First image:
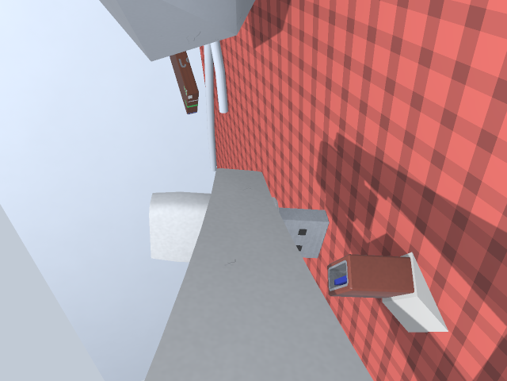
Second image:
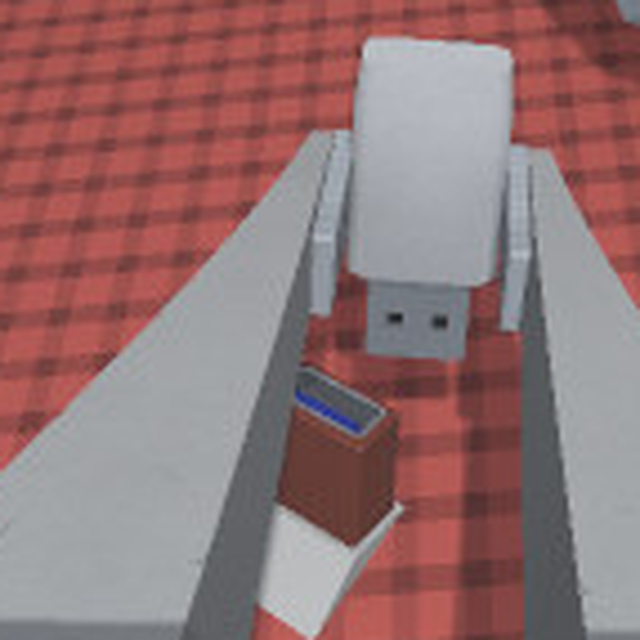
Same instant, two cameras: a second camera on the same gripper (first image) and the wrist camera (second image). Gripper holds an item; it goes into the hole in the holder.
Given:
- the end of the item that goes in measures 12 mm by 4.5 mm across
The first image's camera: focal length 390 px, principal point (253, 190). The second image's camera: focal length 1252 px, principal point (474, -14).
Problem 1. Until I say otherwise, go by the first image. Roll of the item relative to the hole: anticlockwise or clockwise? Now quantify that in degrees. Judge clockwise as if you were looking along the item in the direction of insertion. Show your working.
Across its leading end, its midline runs from (316, 252) to (327, 215)
Matched to the hole, that would run from (314, 240) to (329, 228)
So it's rolled about 32° anticlockwise
Final answer: anticlockwise, 32°
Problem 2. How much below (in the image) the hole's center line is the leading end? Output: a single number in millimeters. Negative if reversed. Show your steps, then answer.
Leading end at (321, 234), hole at (337, 276)
Gap along the axis ≈ 5.5 mm
Pushed straight in, it lands at (343, 235)
Its miss has a component of 40.6 px toward the top of the picture
Scale that way ≈ 4.14 px/mm
Offset = 40.6 / 4.14 = 9.8 mm
Final answer: -9.8
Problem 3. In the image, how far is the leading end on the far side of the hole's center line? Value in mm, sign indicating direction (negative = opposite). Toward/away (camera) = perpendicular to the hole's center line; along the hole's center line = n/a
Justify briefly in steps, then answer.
The first image: leading end at (321, 234), hole at (337, 276)
The second image: leading end at (415, 346), hole at (329, 400)
Let g be the gap along the axis, d the offset away from the first image's camera, and s the offset downward in the first image
s ≈ -9.8 mm
In the first image it looks 3.6 mm out along the axis: 0.94 g + 0.34 d + 0.02 s = 3.6
In the second image it looks 10.0 mm across the axis (right is positive): -0.67 d - 0.75 s = 10.0
Solving: g = 5.5 mm, d = -4.0 mm
Final answer: -4.0
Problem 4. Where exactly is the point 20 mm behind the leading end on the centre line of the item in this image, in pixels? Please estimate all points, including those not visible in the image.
(238, 230)
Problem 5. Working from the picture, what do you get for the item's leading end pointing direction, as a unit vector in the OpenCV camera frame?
[0.99, 0.06, 0.13]
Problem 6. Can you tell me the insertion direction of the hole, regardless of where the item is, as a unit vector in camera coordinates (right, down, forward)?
[0.99, 0.07, 0.13]
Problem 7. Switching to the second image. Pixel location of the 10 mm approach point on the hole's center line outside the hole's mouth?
(333, 333)
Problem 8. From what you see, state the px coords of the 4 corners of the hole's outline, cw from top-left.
(277, 389), (303, 368), (383, 411), (358, 435)
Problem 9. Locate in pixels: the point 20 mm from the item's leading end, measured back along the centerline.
(425, 207)
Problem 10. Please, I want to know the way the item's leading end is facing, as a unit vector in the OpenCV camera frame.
[-0.08, 0.92, 0.38]
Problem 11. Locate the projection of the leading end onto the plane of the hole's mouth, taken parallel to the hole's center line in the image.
(412, 382)
